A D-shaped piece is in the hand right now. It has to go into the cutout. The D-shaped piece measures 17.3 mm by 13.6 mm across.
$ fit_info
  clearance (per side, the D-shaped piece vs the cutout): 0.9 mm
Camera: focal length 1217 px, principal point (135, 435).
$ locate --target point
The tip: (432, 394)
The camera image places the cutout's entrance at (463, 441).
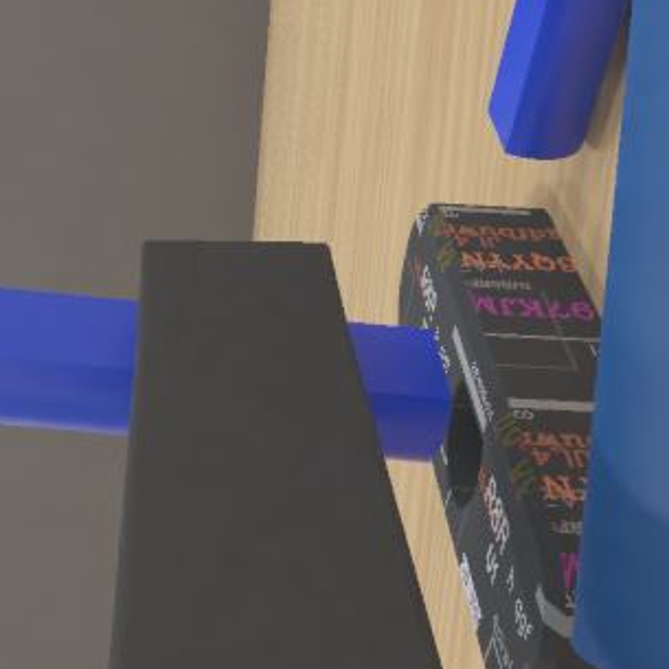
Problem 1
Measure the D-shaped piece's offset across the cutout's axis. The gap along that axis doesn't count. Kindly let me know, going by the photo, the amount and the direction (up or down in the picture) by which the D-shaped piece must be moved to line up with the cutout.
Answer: Down, 6.1 mm
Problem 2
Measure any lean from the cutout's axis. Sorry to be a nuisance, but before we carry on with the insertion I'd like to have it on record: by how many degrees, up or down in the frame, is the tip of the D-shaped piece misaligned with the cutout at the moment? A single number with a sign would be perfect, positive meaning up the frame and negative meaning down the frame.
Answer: -2°
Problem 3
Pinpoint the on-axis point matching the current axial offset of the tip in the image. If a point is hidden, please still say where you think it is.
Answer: (388, 437)
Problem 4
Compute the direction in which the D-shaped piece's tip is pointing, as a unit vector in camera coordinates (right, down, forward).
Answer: [0.99, 0.09, 0.04]
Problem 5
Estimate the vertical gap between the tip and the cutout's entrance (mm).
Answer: 10.9
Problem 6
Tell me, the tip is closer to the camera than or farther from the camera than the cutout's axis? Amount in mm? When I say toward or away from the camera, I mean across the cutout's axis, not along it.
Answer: 23.7 mm closer
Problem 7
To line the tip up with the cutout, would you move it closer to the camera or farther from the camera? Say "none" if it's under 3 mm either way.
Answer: farther
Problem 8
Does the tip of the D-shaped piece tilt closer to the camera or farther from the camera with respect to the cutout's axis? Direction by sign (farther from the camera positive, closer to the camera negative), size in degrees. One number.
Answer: +2
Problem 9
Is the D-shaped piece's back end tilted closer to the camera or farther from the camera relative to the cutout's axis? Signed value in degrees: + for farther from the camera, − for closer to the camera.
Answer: -2
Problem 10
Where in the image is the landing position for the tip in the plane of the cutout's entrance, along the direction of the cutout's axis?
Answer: (518, 398)
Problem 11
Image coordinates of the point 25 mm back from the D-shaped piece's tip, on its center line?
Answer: (234, 375)
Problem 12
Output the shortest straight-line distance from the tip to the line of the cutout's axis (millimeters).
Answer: 24.5
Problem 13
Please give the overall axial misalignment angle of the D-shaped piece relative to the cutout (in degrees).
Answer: 3
